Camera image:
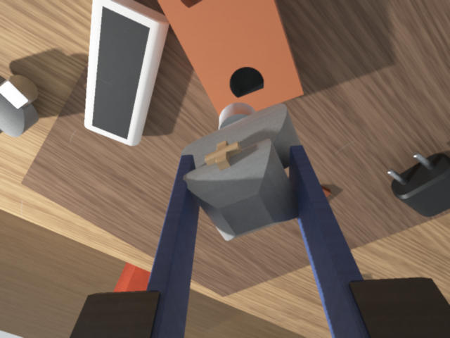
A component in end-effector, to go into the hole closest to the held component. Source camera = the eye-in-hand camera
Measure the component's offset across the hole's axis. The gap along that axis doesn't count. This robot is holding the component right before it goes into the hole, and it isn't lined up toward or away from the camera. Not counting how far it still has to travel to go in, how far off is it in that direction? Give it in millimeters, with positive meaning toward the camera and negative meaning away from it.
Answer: -4.8 mm

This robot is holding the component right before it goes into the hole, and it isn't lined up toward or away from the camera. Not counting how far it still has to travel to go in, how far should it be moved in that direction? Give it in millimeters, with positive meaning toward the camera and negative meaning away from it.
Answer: +4.8 mm

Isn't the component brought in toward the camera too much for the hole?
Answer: No

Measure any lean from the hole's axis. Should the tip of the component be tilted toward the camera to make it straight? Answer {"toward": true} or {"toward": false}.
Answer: {"toward": true}

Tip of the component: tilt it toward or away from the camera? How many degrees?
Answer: Toward, 6°

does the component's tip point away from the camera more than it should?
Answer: yes

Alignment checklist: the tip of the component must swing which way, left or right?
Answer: right

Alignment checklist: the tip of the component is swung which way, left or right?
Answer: left

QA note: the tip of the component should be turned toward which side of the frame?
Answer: Right

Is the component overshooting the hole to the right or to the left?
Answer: left
